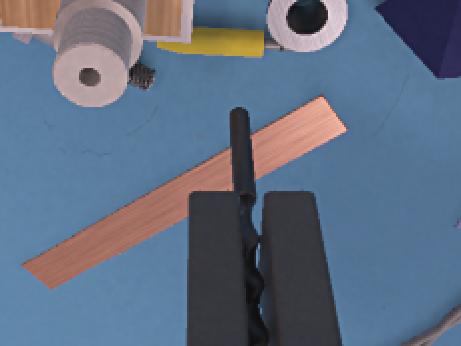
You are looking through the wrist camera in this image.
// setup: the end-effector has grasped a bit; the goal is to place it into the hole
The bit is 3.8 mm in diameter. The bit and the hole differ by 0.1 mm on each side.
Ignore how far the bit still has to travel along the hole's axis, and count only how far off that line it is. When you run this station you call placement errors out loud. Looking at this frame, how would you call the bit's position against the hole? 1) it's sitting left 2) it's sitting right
2
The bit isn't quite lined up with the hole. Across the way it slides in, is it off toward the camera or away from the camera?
away
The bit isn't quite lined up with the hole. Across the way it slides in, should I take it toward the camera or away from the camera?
toward
